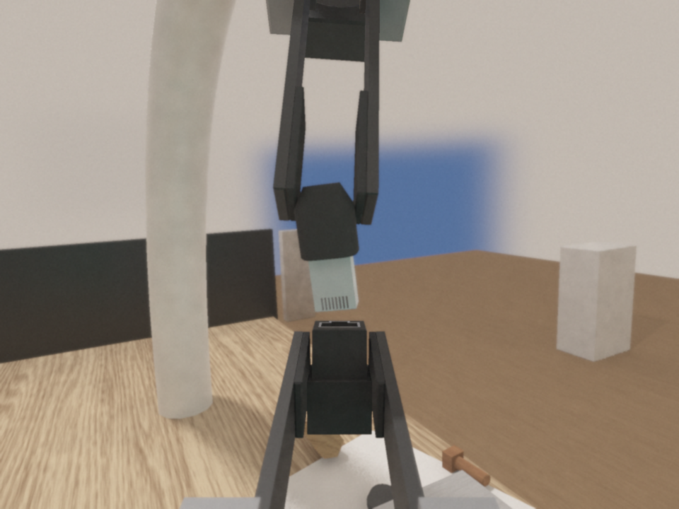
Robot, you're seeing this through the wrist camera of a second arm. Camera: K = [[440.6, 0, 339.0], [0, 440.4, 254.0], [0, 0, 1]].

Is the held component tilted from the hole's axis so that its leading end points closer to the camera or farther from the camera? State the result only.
farther
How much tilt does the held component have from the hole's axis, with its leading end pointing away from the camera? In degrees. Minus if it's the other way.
9
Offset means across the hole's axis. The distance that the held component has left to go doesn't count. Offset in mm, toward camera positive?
22.8 mm
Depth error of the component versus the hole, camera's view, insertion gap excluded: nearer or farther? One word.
nearer
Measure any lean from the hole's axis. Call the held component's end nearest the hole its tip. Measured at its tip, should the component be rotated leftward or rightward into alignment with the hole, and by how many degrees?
Leftward, 7°
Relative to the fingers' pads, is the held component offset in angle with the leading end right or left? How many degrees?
right, 10°
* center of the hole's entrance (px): [339, 324]
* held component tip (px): [337, 307]
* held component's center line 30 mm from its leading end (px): [323, 201]
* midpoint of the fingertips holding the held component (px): [325, 208]
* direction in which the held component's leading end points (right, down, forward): [0.12, 0.98, 0.18]
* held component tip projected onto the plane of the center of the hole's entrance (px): [337, 339]
